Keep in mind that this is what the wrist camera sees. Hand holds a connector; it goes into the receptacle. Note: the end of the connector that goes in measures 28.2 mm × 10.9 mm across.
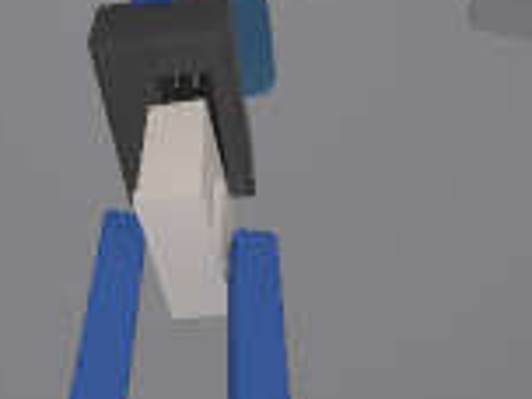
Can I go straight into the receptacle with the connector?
No. Roll the connector 3° clockwise, as seen from its tail end. Then slide it straight in.
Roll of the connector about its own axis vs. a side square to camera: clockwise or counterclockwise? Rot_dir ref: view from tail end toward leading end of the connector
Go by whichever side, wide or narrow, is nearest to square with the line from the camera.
Counterclockwise
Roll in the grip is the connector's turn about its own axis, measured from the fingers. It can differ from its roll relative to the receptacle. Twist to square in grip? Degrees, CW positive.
+20°
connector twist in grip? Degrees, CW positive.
-20°
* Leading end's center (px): (192, 157)
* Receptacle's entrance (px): (193, 128)
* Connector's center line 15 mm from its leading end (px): (188, 214)
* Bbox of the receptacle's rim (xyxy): [155, 71, 228, 180]
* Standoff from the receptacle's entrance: 9 mm
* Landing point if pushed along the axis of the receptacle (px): (193, 128)
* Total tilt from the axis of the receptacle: 1°
